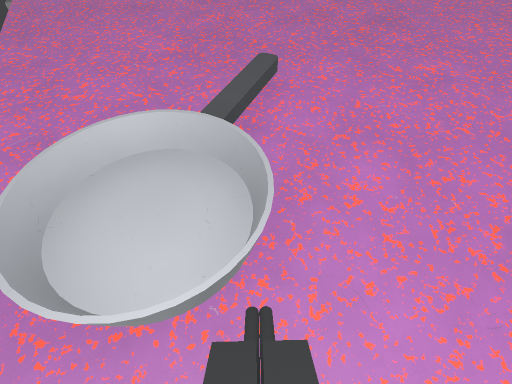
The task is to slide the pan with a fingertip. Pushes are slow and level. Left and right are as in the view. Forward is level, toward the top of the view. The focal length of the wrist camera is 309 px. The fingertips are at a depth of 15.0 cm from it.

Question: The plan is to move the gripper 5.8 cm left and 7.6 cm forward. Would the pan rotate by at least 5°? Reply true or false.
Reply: false

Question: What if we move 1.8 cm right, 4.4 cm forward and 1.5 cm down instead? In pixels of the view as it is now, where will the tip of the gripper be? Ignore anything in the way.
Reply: [288, 261]

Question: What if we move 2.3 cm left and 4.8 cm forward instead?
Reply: [219, 243]

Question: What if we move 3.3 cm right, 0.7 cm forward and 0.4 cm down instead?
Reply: [324, 314]

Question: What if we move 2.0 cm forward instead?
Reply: [258, 286]

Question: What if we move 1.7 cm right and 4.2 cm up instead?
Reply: [301, 289]

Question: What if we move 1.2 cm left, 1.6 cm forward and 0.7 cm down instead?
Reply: [237, 300]
